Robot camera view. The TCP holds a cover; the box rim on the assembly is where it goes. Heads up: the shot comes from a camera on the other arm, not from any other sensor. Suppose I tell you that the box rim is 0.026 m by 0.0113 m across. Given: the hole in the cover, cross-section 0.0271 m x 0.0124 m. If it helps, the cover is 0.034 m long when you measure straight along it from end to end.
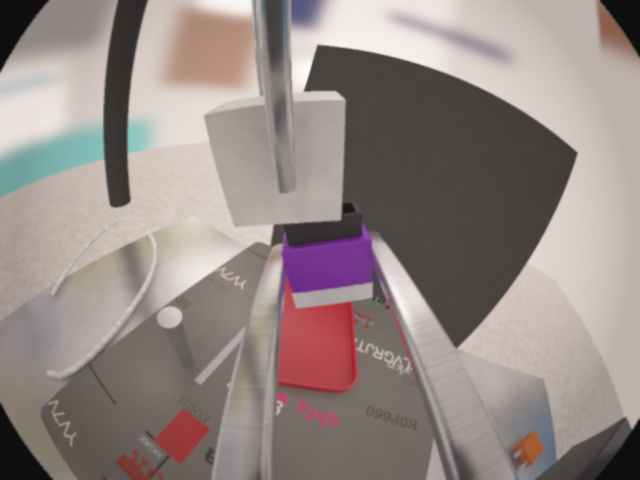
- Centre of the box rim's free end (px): (321, 211)
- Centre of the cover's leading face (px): (287, 207)
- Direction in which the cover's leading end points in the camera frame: [0.01, 0.72, 0.69]
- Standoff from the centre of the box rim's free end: 0.0056 m
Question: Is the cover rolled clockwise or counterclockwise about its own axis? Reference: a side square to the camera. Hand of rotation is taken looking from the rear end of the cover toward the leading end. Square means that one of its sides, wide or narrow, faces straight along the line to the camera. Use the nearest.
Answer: Clockwise
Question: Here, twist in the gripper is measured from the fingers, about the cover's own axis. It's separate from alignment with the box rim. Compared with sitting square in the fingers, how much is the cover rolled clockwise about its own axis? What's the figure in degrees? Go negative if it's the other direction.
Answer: 13
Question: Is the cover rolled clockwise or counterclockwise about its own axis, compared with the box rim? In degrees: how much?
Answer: 0 deg
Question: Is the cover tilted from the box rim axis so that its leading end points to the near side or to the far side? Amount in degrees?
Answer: 14 deg to the far side
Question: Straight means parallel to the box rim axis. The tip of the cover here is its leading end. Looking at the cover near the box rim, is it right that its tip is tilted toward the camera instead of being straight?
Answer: No
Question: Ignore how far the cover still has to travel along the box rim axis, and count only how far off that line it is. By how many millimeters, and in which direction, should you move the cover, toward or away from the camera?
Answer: 5.0 mm away from the camera
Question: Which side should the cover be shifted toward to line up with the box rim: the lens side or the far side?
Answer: the far side
